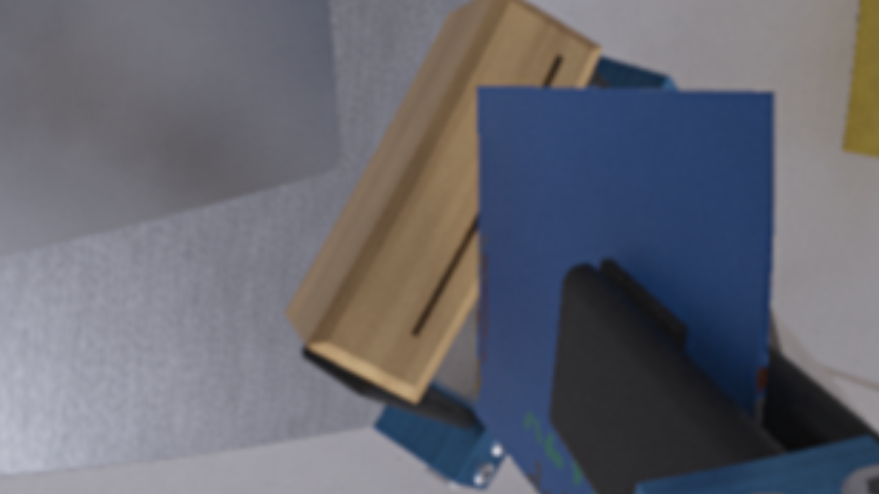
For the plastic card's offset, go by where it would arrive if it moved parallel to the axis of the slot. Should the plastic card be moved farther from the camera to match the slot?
Yes

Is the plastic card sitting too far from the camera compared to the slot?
No

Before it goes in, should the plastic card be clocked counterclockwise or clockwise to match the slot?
clockwise

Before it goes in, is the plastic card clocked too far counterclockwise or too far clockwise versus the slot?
counterclockwise

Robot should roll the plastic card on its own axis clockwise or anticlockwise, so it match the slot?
clockwise

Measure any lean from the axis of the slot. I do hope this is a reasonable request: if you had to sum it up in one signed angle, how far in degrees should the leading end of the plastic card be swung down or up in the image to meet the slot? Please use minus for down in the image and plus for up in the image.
-5°

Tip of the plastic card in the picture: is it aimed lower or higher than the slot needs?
higher

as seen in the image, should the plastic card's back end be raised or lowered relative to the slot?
it should be raised.

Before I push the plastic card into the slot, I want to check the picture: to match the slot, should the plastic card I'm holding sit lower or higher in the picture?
higher

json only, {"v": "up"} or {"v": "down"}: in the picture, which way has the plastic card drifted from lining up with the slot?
{"v": "down"}
